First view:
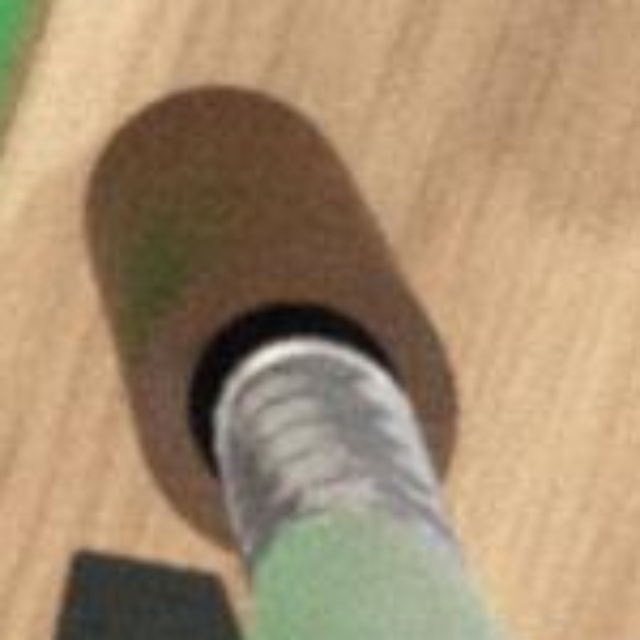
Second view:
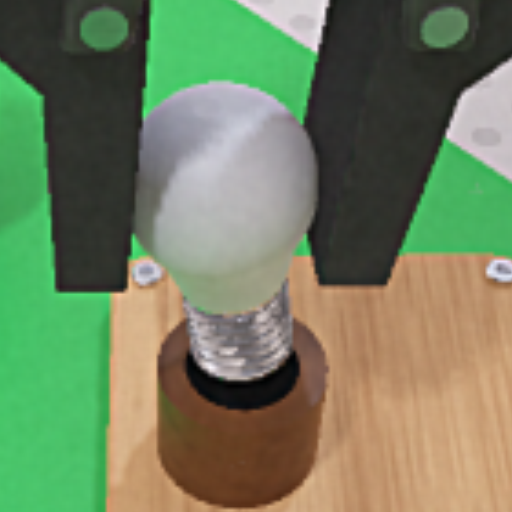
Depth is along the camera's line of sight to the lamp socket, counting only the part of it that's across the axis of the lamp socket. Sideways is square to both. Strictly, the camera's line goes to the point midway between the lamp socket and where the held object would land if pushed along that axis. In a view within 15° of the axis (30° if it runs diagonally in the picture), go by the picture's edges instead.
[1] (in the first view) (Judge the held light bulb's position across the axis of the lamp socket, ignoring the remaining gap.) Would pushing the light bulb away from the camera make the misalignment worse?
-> No
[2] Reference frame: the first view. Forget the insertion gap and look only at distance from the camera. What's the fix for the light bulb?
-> Move it away from the camera.
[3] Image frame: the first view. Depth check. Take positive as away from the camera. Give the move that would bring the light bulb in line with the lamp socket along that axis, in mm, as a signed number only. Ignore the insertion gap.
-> +0.9
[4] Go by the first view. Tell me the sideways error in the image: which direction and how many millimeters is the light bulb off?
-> Right, 0.7 mm
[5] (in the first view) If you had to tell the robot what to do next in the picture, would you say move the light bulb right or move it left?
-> I'd say move it left.
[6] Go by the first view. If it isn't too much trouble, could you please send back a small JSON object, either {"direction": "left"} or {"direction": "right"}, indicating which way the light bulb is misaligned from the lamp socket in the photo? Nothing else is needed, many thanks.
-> {"direction": "right"}
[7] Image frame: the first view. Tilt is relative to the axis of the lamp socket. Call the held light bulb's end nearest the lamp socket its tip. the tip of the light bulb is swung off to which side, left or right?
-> right
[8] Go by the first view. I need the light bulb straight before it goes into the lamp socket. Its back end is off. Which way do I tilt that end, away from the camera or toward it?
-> Away from the camera.
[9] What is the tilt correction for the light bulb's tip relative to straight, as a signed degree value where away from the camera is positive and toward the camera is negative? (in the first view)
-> -5°
